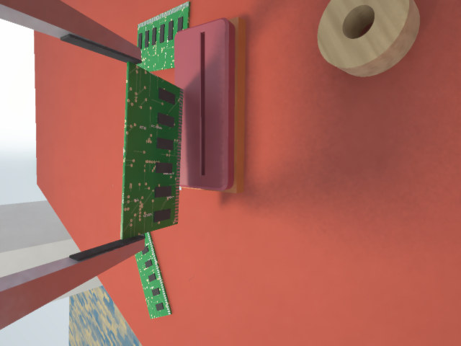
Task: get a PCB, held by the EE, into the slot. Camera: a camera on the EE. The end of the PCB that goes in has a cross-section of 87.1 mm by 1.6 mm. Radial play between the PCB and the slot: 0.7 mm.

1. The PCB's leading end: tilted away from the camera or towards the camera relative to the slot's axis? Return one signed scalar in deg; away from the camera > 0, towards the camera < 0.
7
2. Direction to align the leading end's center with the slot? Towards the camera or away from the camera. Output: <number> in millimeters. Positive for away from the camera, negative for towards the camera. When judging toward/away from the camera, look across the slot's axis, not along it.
-11.1
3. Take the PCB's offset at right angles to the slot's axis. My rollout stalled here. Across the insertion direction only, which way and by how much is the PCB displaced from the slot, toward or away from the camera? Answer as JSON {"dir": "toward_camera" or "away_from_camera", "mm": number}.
{"dir": "away_from_camera", "mm": 11.1}
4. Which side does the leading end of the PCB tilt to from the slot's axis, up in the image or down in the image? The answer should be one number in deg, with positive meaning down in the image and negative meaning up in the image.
5
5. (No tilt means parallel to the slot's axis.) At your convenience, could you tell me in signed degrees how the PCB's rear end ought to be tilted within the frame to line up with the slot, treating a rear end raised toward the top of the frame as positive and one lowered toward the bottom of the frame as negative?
-5°
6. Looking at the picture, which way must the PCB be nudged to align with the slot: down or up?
Up
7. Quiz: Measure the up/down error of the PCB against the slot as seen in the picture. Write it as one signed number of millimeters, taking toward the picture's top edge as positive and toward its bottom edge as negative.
-34.1 mm
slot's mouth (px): (202, 105)
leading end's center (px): (179, 156)
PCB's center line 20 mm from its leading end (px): (159, 154)
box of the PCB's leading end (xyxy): [176, 93, 183, 220]
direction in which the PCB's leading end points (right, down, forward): [0.40, 0.01, 0.92]
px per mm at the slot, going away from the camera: 1.3
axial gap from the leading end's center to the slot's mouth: 4.4 mm
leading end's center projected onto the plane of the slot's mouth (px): (184, 156)
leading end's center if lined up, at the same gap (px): (198, 104)
